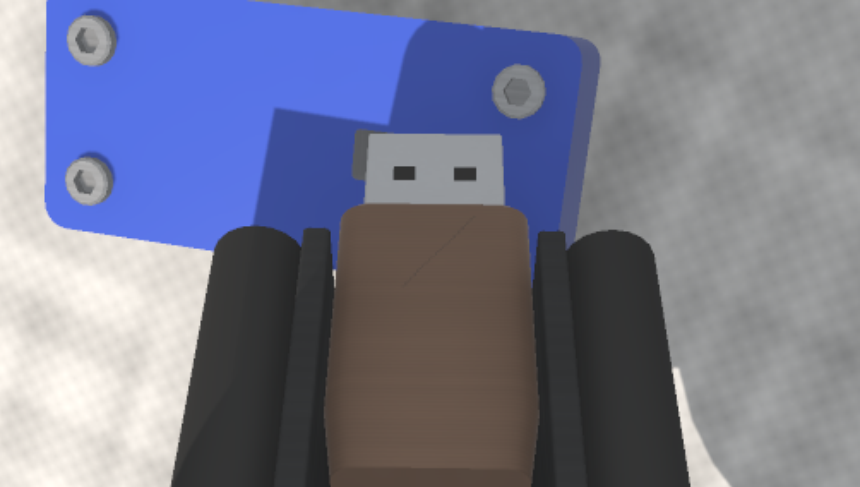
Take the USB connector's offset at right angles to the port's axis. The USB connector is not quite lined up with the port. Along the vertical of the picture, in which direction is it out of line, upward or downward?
Upward
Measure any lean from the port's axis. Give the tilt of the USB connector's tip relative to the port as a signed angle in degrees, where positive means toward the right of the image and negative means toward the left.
-10°
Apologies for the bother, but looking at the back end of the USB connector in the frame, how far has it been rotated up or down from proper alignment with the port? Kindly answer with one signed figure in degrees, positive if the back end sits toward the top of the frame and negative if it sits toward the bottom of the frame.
-34°
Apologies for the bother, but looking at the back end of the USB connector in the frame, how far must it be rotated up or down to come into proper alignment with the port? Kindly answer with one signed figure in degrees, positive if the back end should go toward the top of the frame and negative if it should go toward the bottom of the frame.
+34°
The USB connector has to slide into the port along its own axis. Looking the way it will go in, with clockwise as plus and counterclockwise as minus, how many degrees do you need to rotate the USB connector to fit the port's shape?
+2°
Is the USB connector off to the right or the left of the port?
It's off to the right.
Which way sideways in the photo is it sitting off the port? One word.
right
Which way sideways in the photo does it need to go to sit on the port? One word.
left
